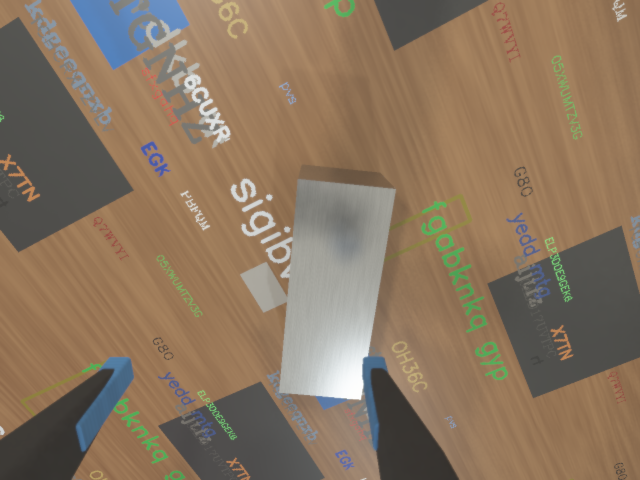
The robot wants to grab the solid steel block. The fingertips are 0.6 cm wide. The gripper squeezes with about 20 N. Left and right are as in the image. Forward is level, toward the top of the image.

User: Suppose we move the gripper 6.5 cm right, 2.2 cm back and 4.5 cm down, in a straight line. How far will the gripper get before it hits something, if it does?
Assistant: All the way
